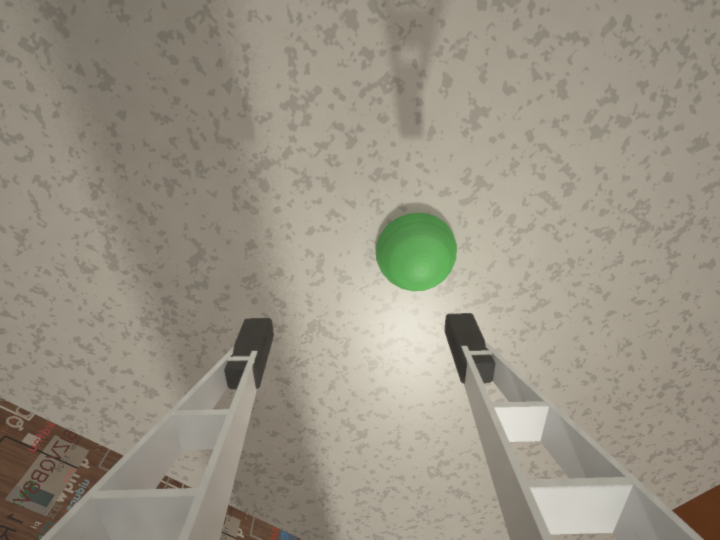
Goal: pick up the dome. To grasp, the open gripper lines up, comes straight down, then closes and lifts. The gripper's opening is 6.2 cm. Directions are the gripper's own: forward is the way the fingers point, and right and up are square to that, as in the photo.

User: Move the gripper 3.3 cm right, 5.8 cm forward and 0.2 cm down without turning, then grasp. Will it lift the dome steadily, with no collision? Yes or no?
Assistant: No

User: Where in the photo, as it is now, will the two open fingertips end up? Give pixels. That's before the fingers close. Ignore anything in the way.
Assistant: (360, 259) and (488, 256)

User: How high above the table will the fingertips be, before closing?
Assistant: 1.4 cm

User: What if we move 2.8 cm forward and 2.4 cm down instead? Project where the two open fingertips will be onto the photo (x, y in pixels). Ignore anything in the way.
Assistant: (289, 336) and (428, 333)

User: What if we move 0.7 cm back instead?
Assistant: (270, 338) and (448, 334)
